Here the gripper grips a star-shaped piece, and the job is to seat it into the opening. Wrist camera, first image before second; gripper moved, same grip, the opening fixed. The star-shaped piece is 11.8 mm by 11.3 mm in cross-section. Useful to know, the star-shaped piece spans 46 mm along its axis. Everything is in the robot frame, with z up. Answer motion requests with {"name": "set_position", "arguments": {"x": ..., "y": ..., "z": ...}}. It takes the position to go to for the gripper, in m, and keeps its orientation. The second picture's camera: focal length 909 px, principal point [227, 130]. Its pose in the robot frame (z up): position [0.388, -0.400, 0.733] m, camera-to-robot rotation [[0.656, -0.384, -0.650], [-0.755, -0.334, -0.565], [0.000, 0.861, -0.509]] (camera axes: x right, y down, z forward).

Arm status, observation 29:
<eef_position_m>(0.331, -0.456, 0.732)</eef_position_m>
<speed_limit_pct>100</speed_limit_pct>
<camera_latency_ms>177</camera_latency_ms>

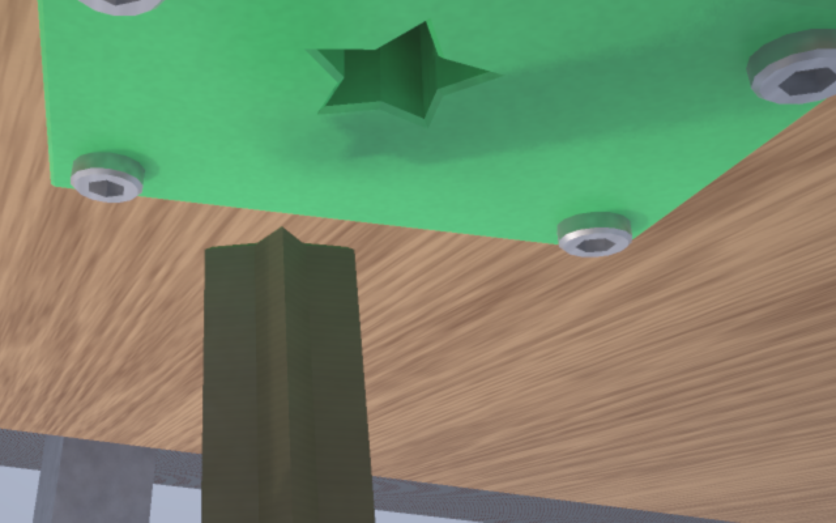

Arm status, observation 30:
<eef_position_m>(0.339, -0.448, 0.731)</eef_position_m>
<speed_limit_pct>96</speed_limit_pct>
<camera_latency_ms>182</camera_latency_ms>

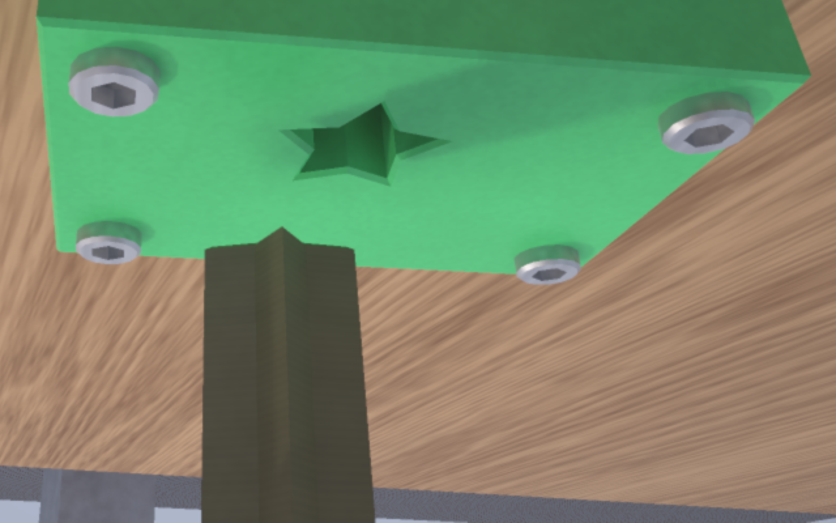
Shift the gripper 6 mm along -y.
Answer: {"name": "set_position", "arguments": {"x": 0.339, "y": -0.454, "z": 0.731}}
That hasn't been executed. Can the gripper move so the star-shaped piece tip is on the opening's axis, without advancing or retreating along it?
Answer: {"name": "set_position", "arguments": {"x": 0.345, "y": -0.452, "z": 0.731}}
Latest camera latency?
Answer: 182 ms
